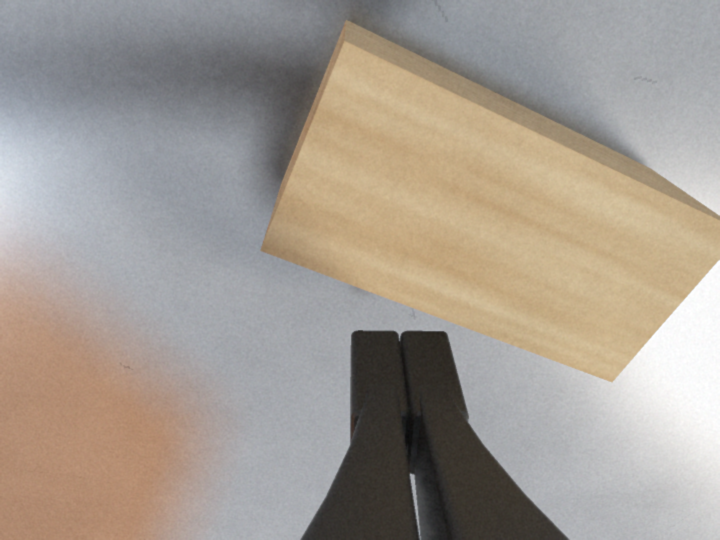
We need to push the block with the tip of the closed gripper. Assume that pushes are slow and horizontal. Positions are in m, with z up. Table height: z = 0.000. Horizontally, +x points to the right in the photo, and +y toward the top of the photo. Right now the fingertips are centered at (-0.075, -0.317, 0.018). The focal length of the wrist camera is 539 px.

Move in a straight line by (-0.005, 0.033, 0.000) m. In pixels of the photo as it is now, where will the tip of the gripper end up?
(376, 200)

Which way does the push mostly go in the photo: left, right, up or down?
up

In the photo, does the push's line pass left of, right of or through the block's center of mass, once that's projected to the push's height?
Left of it

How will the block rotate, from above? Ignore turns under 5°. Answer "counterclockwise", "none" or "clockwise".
clockwise
